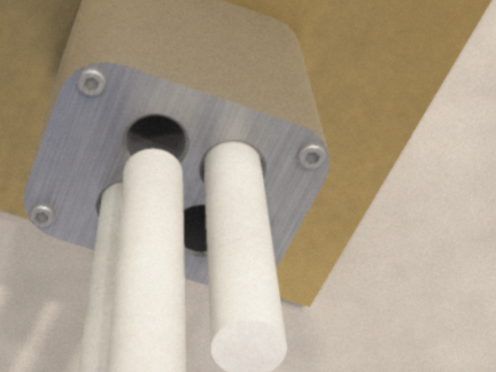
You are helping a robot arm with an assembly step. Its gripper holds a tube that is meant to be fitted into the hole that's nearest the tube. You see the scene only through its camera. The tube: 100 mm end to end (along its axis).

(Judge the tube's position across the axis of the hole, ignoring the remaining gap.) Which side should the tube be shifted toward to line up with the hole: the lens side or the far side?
the lens side
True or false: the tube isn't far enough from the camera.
False
